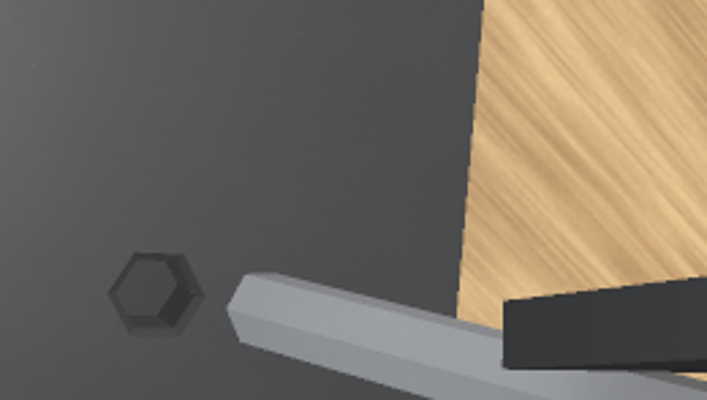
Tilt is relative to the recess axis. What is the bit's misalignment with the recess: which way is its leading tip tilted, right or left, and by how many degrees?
Left, 22 degrees

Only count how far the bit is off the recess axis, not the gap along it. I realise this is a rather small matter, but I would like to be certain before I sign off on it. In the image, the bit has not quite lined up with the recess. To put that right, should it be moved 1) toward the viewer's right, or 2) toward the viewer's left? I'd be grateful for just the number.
2

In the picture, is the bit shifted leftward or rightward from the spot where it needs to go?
It's shifted rightward.

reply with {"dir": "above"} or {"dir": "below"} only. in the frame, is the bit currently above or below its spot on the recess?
{"dir": "above"}

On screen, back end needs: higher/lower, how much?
Higher, 3°

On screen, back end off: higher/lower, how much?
Lower, 3°
